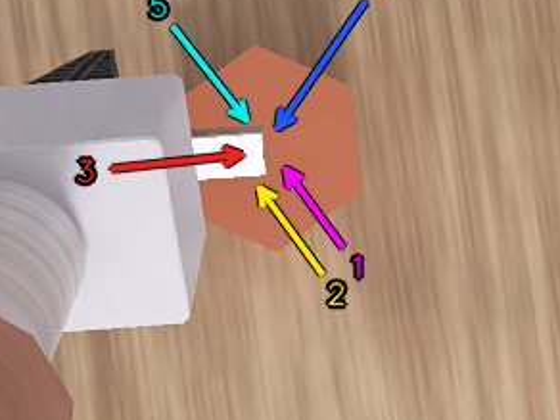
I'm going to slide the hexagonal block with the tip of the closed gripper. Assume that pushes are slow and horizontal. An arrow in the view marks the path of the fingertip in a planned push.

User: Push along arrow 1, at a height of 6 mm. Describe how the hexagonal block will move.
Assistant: It slides along with almost no turn.

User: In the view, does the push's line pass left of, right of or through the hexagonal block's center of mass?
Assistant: Through it

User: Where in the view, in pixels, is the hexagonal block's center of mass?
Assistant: (269, 149)

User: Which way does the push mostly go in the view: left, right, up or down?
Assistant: up

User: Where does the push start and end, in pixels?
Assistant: From (342, 246) to (286, 169)
